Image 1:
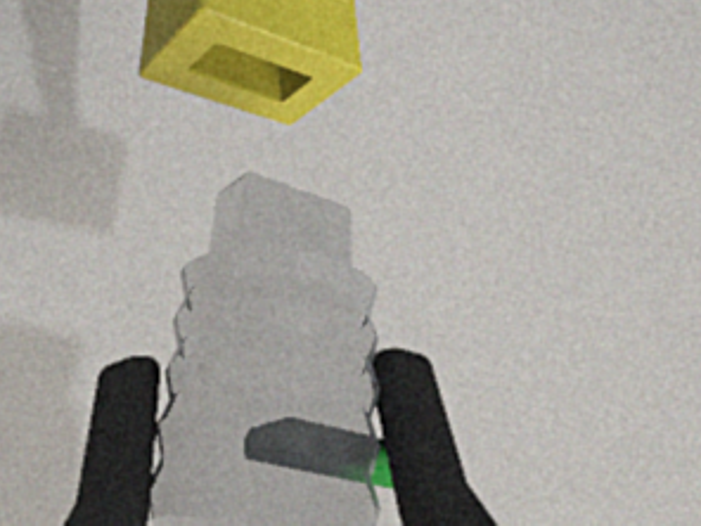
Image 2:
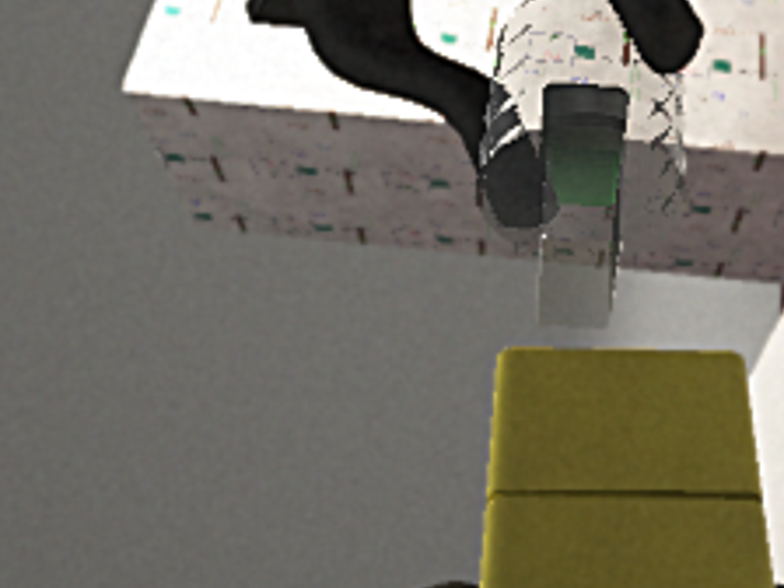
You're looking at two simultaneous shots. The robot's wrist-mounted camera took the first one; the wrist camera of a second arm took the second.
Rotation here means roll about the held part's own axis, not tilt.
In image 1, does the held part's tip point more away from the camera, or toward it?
away
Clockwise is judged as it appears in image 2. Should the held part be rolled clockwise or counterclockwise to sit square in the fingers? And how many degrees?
clockwise, 29 degrees
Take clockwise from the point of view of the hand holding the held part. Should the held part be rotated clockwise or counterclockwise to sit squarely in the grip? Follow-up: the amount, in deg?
counterclockwise, 29 degrees
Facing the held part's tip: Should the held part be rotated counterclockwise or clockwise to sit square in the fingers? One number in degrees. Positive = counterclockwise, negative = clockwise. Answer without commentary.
-29
